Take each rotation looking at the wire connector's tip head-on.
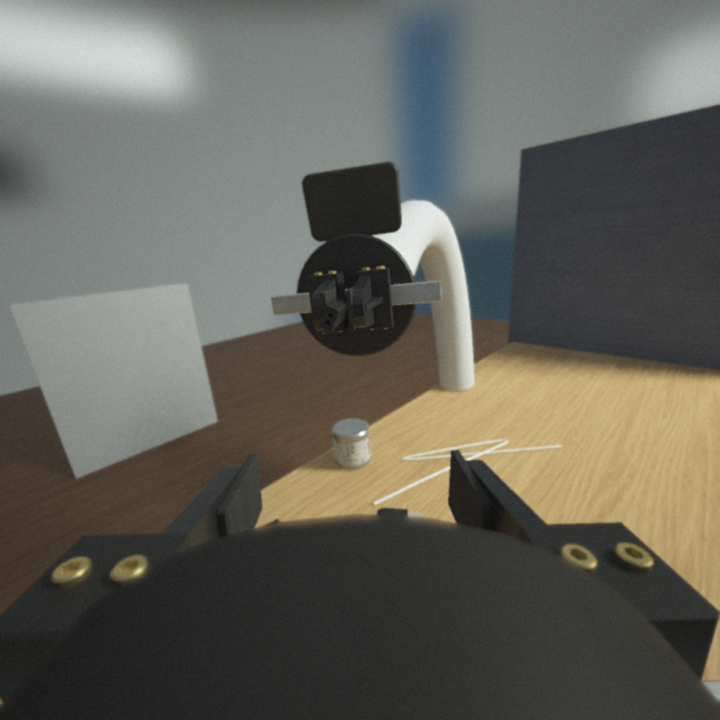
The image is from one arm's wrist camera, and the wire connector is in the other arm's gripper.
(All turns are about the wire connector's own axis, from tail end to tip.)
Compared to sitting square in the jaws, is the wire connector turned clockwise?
Yes
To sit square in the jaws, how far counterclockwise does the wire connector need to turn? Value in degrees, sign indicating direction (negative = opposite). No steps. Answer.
26
